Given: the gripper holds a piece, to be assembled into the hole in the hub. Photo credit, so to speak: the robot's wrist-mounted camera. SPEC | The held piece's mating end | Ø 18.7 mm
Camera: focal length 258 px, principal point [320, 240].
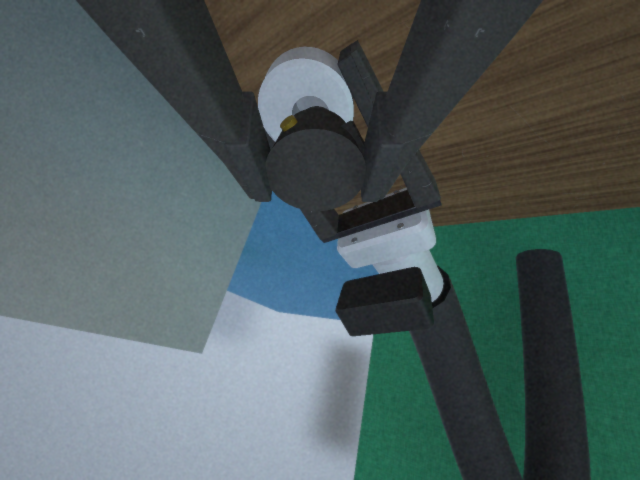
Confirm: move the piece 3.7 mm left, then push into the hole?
Not yet. Swing the piece's tail end 3 degrees left, pivoting on its tip. Then make that move, and guide it straight in.

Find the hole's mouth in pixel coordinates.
[310, 115]

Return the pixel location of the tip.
[317, 124]

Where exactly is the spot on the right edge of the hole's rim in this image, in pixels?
[329, 119]

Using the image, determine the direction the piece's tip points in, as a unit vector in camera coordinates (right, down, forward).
[0.01, -0.79, 0.61]

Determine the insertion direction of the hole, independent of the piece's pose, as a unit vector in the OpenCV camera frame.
[0.07, -0.79, 0.60]

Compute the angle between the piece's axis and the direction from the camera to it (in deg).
29

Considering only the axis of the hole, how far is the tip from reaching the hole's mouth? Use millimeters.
7.1 mm

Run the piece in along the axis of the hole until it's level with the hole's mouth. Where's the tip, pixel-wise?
[318, 117]
